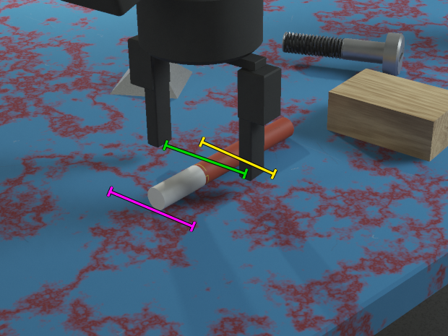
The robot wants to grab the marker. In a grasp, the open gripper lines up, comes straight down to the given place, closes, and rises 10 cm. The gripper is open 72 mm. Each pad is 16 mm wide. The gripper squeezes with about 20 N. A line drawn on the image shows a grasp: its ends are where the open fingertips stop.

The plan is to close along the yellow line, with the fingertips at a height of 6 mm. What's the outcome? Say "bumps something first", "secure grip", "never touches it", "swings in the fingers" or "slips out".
secure grip
